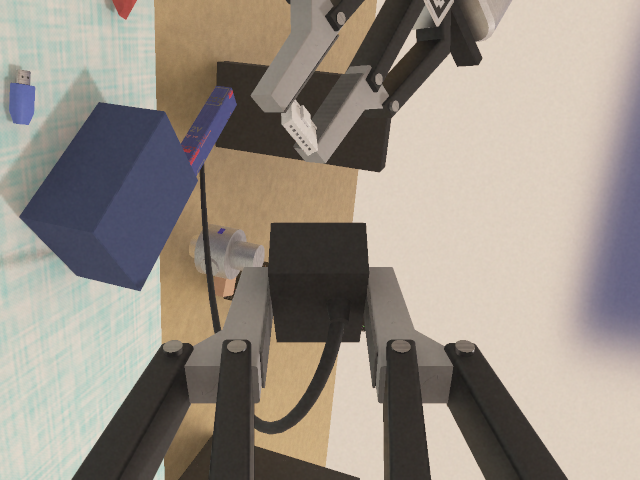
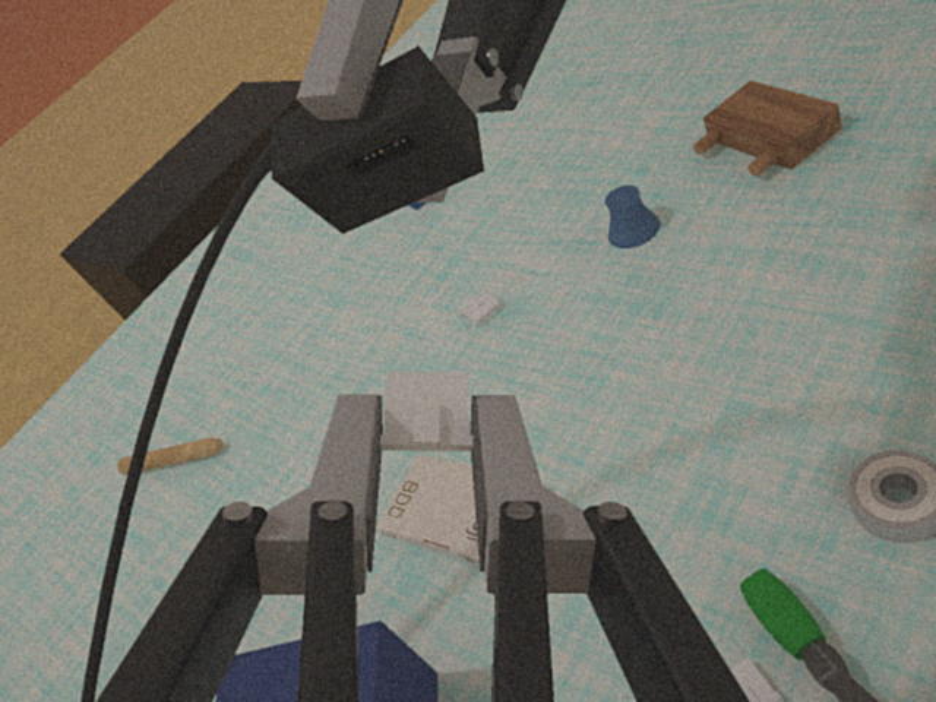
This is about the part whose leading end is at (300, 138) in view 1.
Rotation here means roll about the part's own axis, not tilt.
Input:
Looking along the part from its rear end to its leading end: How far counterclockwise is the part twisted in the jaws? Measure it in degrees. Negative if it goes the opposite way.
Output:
0

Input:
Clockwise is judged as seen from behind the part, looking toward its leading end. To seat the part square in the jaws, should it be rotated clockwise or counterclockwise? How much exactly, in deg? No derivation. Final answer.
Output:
0 deg
